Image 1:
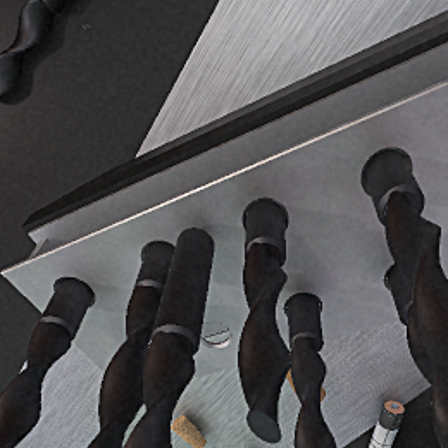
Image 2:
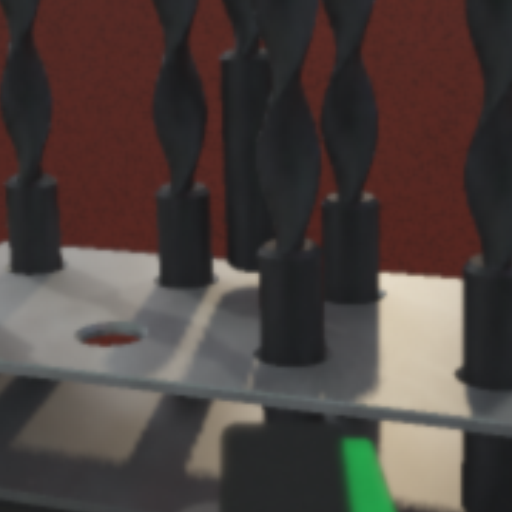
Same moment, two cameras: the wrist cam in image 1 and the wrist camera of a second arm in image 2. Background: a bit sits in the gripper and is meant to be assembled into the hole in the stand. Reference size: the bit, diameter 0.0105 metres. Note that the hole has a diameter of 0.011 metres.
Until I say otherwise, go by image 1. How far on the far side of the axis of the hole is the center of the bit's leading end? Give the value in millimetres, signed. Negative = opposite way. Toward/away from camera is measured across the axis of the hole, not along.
-37
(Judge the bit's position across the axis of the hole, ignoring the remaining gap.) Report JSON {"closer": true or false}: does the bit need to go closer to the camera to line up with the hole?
{"closer": false}
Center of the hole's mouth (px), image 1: (214, 335)
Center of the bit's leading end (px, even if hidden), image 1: (196, 243)
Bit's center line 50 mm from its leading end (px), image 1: (168, 375)
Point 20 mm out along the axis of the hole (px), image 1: (209, 377)
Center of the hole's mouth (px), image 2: (111, 333)
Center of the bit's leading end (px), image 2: (254, 266)
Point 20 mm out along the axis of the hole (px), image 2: (105, 222)
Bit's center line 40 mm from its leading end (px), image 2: (248, 58)
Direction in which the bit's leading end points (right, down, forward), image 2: [0.04, 0.97, 0.22]
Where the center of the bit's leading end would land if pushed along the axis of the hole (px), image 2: (254, 281)
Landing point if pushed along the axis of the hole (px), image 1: (197, 237)
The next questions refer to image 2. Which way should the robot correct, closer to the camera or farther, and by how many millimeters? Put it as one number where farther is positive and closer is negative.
-27 mm
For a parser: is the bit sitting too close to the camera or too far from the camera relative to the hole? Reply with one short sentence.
It is too far from the camera.
